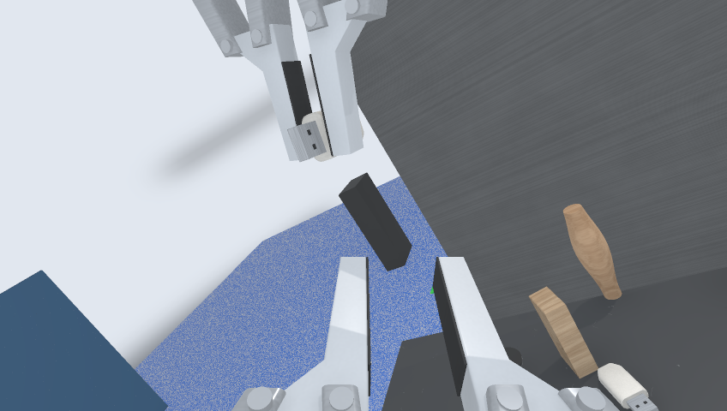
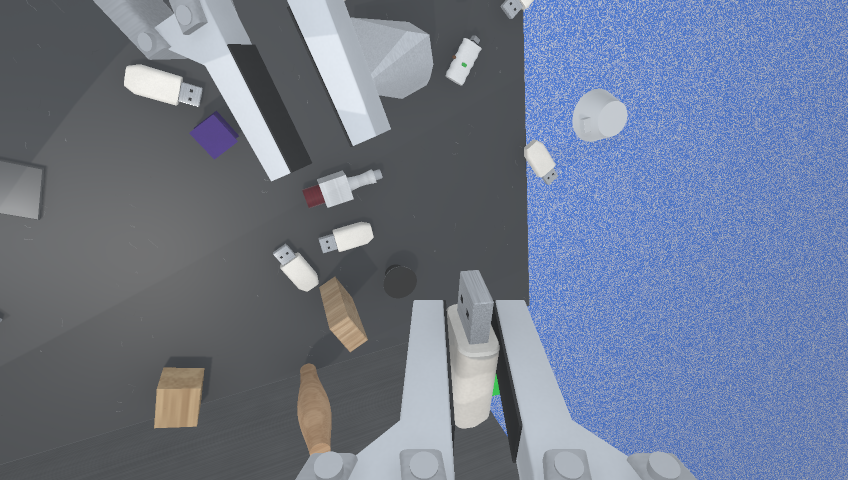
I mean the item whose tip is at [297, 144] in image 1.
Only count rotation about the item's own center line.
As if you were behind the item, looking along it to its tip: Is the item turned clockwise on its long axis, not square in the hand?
yes
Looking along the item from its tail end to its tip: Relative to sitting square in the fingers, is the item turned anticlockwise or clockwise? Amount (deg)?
clockwise, 10°
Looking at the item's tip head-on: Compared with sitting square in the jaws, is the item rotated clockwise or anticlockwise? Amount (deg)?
anticlockwise, 10°
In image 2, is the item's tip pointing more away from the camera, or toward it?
toward
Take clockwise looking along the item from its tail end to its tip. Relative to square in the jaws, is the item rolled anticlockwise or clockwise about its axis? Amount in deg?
clockwise, 10°
